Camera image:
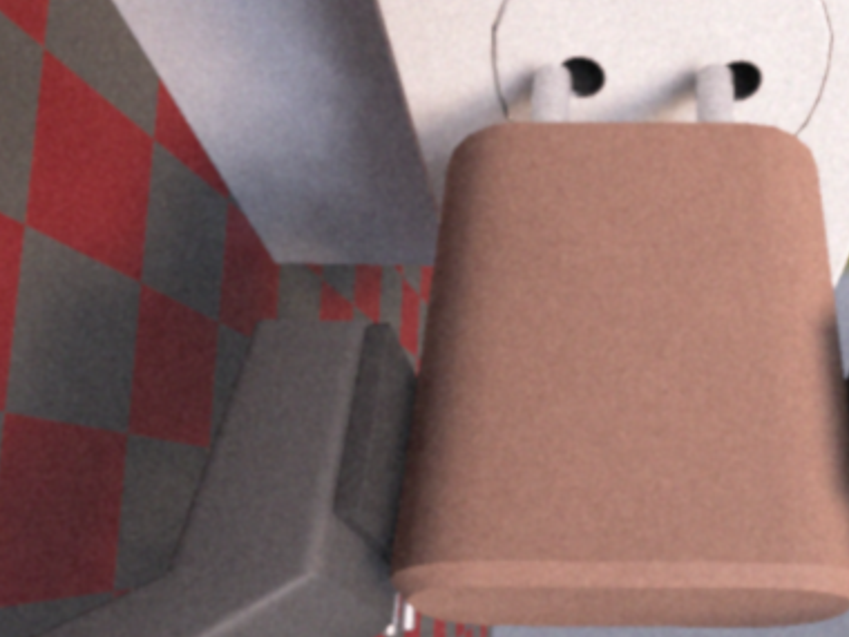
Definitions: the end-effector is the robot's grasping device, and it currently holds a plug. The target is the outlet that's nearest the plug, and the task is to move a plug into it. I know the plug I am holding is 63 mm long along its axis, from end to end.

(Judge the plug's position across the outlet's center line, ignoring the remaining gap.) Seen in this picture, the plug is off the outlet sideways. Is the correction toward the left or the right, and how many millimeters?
Toward the right, 3.2 mm
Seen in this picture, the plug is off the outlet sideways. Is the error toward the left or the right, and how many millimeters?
Toward the left, 3.2 mm
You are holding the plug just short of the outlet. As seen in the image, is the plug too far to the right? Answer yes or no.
No
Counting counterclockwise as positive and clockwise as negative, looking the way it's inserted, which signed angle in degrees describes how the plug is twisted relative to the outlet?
2°
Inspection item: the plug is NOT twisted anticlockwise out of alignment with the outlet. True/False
False
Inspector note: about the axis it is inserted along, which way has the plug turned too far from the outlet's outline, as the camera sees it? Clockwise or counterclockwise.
counterclockwise
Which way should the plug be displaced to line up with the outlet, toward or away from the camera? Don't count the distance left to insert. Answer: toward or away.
away
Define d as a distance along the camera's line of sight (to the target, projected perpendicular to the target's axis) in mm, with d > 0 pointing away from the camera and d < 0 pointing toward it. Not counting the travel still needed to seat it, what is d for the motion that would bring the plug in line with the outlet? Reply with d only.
1.8
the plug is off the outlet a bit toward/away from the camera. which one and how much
toward, 1.8 mm
